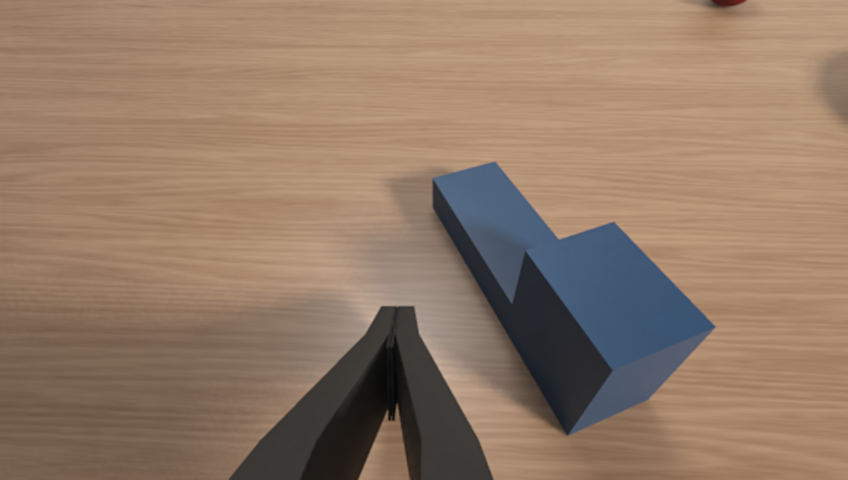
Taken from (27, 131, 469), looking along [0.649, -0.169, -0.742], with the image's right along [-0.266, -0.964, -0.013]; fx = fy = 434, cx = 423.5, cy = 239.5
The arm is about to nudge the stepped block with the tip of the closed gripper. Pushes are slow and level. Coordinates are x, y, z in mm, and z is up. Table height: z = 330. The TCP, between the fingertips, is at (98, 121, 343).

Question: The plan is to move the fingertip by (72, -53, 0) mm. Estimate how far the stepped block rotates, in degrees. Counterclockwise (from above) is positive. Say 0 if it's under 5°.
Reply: -15

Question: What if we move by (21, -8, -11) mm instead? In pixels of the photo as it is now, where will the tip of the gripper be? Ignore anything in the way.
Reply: (407, 297)
